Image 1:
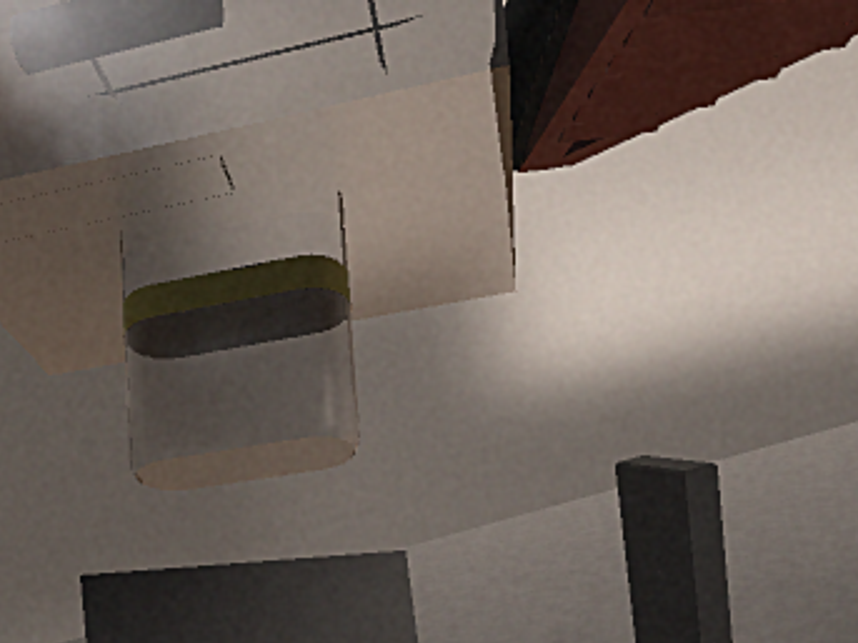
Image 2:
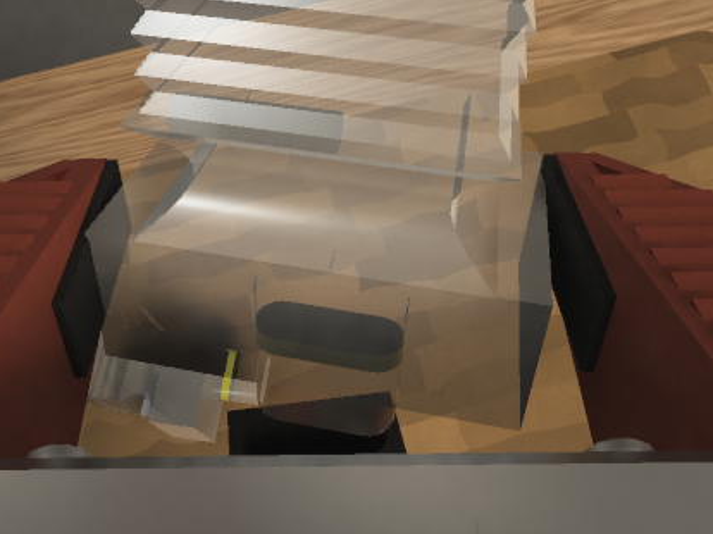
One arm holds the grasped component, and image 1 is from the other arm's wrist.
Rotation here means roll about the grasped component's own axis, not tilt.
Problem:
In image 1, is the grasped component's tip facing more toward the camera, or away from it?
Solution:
toward
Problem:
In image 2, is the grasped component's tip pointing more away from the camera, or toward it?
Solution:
away
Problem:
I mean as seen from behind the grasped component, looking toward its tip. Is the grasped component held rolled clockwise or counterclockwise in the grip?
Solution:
clockwise
